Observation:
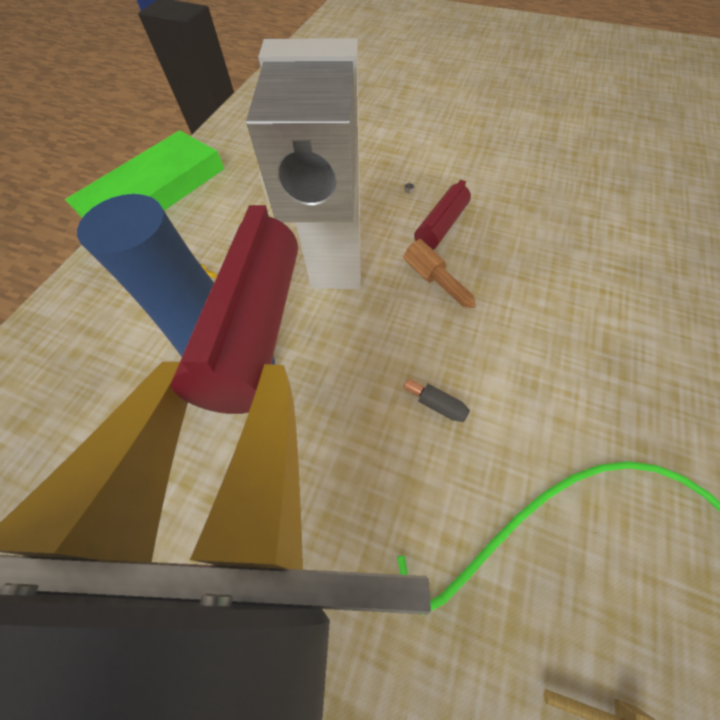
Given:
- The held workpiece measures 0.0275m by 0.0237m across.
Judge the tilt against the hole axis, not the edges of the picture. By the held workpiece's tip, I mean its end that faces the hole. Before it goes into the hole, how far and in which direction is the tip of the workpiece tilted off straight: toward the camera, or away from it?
8° away from the camera
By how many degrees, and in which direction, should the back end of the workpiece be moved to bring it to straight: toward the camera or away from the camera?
8°, away from the camera
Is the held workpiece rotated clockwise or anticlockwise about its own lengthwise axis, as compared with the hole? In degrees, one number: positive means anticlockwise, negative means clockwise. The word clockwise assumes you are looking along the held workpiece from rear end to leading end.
0
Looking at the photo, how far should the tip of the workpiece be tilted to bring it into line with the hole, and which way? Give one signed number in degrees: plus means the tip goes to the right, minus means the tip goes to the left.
-4°
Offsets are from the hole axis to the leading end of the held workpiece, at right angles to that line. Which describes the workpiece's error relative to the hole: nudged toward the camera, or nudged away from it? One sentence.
It's nudged away from the camera.
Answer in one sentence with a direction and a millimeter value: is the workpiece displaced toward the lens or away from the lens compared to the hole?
It is displaced 4.2 mm away from the lens.
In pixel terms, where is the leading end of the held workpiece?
(267, 243)
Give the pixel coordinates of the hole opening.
(307, 179)
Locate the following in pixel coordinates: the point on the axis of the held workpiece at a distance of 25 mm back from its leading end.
(253, 287)
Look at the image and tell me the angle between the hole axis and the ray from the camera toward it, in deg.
36
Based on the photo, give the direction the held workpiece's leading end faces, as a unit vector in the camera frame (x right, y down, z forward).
[0.04, -0.82, 0.58]
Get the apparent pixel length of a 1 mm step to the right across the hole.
2.4
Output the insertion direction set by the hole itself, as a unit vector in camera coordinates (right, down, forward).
[0.02, -0.90, 0.44]
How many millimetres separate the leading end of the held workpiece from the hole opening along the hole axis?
37.3 mm
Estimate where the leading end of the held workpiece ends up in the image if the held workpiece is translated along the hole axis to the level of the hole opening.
(279, 180)
